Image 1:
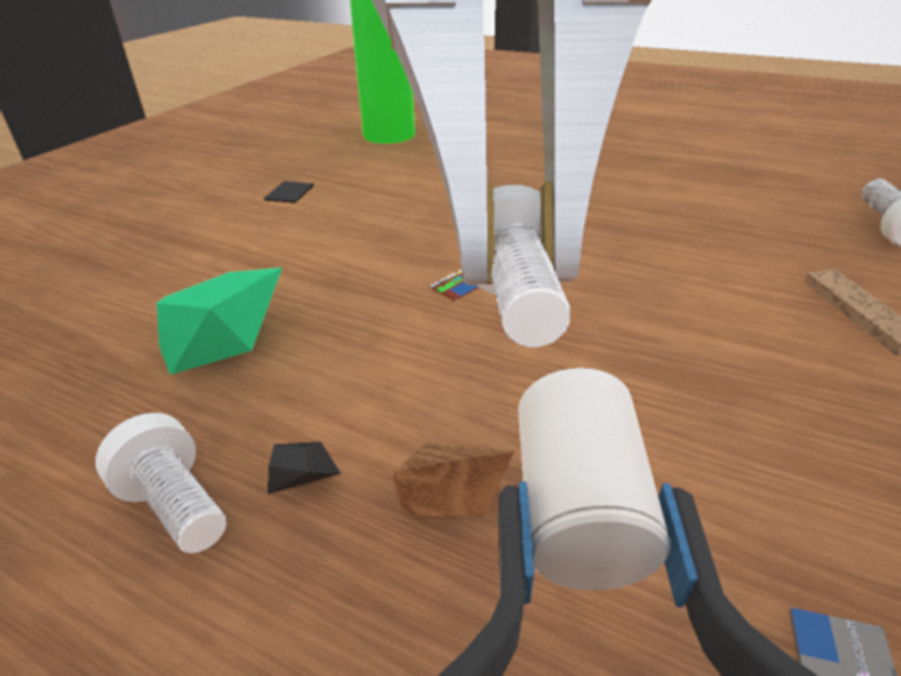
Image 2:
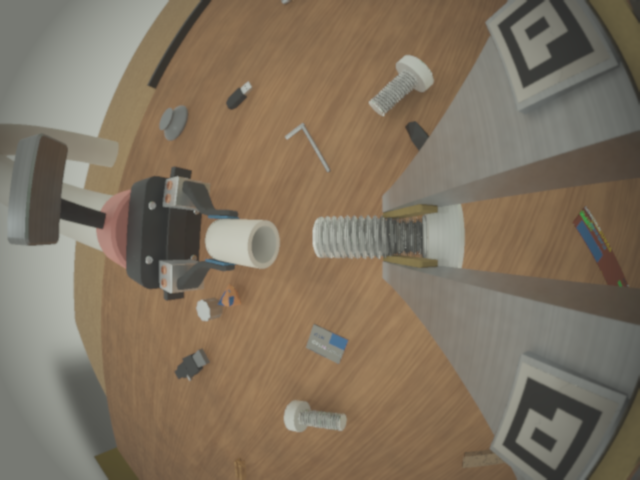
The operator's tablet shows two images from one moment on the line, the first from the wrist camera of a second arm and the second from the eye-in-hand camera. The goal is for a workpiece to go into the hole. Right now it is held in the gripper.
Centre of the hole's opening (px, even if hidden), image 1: (574, 409)
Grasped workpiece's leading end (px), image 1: (536, 319)
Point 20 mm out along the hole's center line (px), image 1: (563, 340)
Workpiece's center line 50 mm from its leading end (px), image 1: (509, 234)
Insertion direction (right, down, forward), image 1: [-0.03, 0.65, -0.76]
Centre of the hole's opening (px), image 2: (264, 244)
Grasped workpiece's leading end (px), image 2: (319, 237)
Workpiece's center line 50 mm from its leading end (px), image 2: (455, 237)
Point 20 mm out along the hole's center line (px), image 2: (302, 248)
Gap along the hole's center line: 27 mm
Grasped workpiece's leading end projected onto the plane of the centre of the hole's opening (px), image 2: (265, 233)
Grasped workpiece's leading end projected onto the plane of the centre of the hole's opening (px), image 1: (547, 409)
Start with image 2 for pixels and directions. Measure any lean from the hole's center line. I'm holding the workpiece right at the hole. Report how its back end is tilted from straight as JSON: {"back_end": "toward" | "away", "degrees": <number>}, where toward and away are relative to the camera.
{"back_end": "away", "degrees": 8.2}
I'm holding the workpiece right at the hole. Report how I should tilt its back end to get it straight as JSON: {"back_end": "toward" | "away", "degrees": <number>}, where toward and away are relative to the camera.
{"back_end": "toward", "degrees": 8.2}
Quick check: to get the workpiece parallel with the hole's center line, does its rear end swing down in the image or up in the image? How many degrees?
Down, 4.7 degrees
